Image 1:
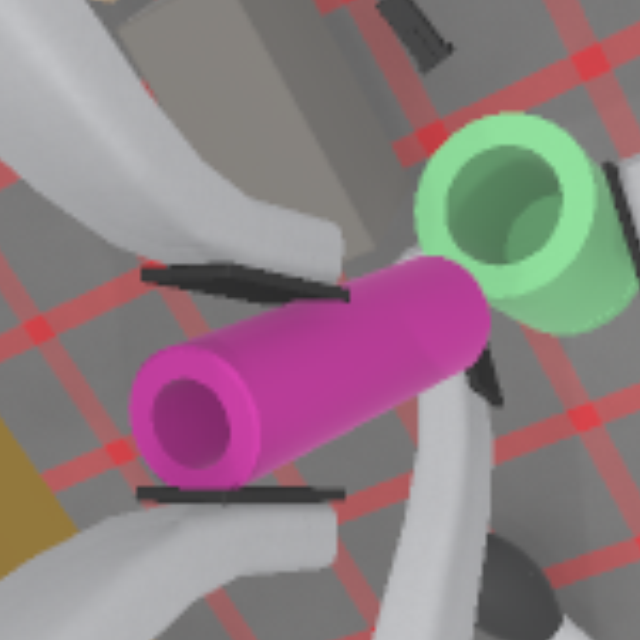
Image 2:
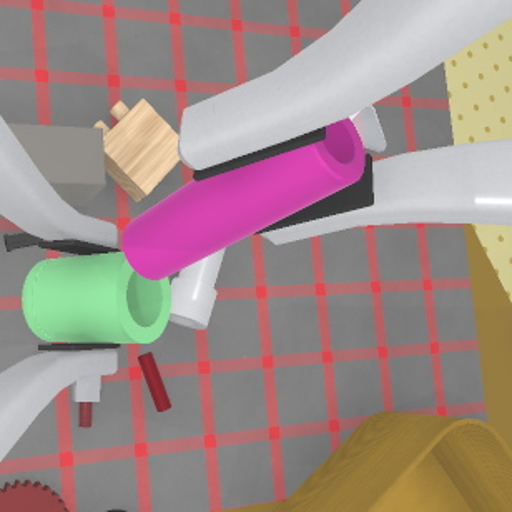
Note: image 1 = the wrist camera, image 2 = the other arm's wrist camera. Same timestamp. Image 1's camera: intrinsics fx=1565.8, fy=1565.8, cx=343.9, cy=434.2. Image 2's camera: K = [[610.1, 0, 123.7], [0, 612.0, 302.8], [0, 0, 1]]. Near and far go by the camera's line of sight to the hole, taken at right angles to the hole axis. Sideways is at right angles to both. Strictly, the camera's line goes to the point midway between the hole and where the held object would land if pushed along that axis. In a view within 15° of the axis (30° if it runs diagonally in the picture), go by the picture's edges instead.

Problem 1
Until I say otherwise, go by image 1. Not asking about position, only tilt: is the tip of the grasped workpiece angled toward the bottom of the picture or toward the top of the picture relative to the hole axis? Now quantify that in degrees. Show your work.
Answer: Tip at (433, 316)
50 mm back along its center line: (191, 423)
If it were straight, that would be at (249, 230)
The difference has a component of 197.9 px toward the bottom of the picture
At about 10.95 px/mm, that's 197.9 / 10.95 = 18.1 mm
Its back end leans asin(18.1 / 50) = 21° that way, so its tip points toward the top of the picture
=> Up, 21 deg
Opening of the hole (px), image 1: (502, 205)
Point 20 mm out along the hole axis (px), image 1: (452, 166)
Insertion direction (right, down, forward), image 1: [0.38, 0.08, 0.92]
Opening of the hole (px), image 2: (145, 296)
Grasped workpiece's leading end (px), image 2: (149, 248)
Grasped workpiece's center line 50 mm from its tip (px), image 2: (336, 139)
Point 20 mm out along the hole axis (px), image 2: (215, 293)
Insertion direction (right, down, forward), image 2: [-0.79, 0.03, 0.62]
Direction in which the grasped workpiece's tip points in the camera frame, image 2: [-0.56, 0.28, 0.78]
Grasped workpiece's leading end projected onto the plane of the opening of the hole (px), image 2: (112, 252)
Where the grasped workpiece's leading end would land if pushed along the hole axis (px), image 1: (461, 329)
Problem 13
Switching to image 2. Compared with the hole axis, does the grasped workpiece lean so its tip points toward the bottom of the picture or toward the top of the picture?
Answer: Down
